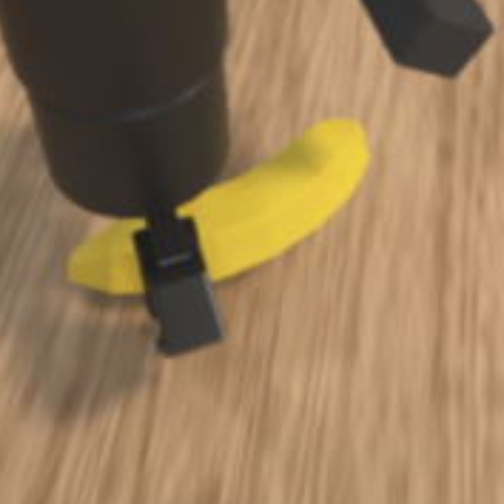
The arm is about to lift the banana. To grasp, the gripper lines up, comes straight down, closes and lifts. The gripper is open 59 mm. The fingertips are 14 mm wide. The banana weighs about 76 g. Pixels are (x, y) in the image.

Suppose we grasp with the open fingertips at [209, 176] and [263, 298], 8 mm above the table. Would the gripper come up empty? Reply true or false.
false
